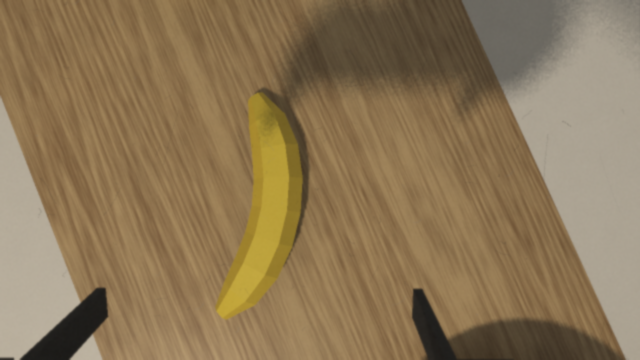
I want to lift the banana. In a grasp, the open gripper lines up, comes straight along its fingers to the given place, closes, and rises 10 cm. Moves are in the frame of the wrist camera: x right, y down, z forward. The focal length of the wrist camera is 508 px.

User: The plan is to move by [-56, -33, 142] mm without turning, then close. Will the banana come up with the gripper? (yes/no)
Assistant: no
